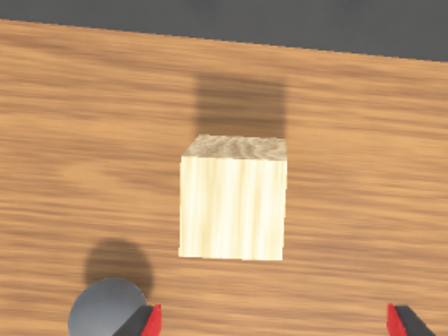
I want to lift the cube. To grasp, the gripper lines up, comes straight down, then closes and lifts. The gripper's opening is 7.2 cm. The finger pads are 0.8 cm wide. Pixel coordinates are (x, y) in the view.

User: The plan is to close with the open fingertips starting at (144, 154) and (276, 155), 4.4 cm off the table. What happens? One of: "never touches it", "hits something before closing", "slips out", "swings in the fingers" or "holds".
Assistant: hits something before closing
